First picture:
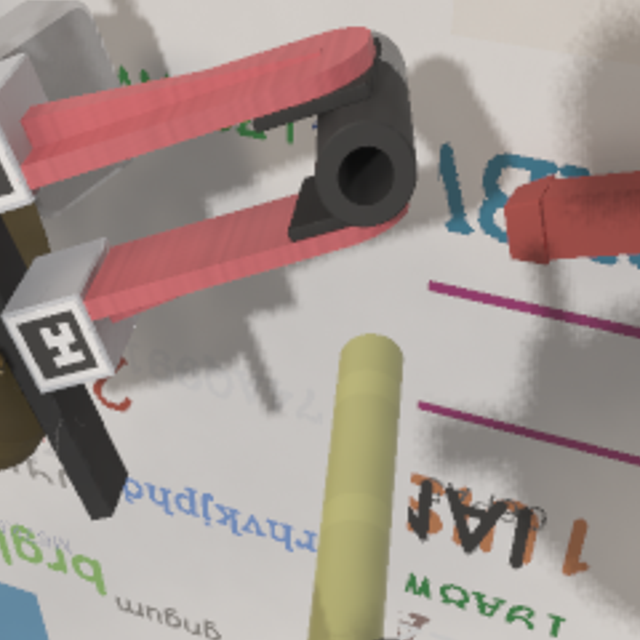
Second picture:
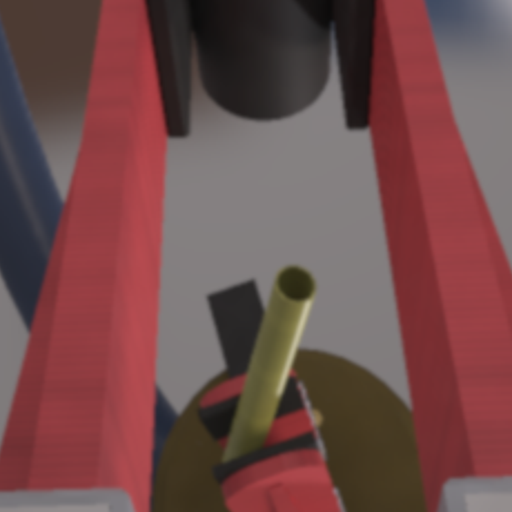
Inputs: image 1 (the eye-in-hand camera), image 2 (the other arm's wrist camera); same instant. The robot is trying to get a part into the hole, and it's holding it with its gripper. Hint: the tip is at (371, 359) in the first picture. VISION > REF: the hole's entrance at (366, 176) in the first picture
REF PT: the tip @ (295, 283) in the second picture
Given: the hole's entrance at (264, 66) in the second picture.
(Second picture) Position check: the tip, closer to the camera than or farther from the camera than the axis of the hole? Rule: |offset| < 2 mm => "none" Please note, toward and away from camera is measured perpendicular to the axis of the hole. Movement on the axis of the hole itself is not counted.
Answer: none
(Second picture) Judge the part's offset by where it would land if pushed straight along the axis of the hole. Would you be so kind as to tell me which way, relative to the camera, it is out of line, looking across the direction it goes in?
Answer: Away from the camera
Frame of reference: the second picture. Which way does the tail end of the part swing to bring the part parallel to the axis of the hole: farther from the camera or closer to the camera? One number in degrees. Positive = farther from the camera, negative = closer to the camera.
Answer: 8
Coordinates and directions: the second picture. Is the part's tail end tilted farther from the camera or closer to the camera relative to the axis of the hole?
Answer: closer
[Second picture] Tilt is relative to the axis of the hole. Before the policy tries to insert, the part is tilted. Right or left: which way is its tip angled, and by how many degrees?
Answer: Right, 11 degrees
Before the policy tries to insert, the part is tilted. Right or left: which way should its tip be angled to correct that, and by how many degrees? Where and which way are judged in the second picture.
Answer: Left, 11 degrees
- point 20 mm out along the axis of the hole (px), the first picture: (367, 229)
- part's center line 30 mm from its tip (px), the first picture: (352, 559)
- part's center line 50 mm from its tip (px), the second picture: (254, 416)
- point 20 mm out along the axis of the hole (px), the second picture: (269, 152)
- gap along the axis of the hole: 65 mm
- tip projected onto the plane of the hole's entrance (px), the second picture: (291, 60)
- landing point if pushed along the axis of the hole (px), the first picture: (365, 152)
